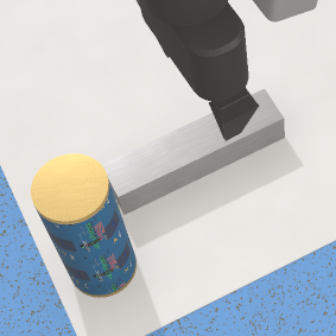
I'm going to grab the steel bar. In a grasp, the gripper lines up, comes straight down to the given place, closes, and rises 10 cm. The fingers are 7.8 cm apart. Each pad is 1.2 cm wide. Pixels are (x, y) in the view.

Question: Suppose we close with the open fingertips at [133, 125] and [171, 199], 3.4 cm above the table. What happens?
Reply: The fingers miss it, and close on air.
